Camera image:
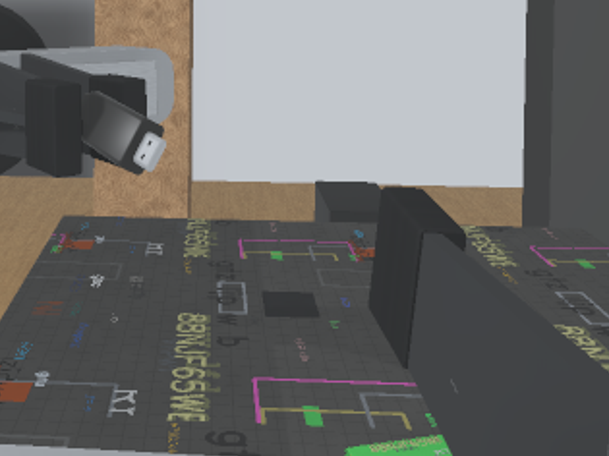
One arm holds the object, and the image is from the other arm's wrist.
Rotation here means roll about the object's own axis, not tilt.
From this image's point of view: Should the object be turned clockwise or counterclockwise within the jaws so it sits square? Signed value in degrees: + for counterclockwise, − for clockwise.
29
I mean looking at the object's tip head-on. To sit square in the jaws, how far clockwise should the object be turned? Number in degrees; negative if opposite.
-29
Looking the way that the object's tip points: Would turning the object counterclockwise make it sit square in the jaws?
No
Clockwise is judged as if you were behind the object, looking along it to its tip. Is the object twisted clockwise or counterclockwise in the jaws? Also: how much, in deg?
29 degrees counterclockwise
